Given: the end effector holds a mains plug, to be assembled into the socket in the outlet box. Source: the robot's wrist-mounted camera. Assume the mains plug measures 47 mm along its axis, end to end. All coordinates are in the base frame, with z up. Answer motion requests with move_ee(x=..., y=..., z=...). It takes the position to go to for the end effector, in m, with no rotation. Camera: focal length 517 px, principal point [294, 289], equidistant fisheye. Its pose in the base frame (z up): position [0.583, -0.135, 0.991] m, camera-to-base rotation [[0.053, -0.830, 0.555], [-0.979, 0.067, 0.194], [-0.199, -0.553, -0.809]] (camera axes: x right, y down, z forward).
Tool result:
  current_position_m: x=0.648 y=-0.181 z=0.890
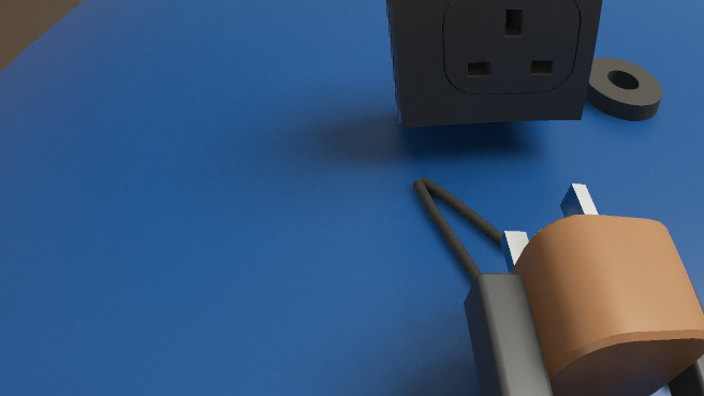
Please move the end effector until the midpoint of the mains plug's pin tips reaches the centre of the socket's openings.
move_ee(x=0.707, y=-0.181, z=0.906)
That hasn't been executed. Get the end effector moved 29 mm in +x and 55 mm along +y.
move_ee(x=0.677, y=-0.126, z=0.890)
